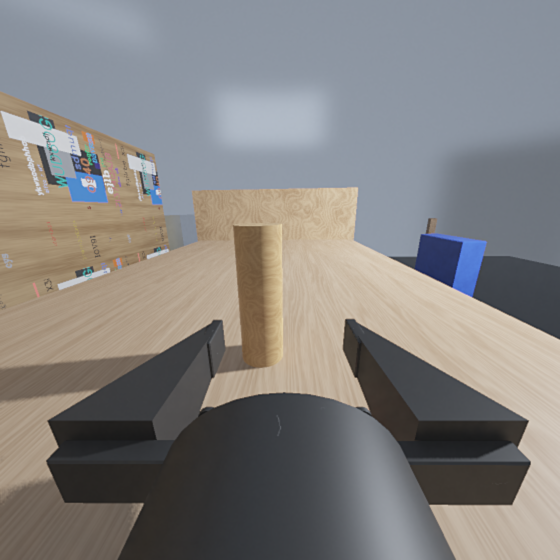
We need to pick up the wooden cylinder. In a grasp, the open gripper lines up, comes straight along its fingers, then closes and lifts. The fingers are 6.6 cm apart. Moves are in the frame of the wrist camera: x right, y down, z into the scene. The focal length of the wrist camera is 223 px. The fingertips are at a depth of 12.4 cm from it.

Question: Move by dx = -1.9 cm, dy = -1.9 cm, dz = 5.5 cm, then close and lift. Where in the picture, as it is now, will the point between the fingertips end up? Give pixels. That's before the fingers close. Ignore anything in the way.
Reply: (259, 294)

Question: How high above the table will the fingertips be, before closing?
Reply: 5.8 cm

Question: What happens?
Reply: It's held firmly, and lifts cleanly.
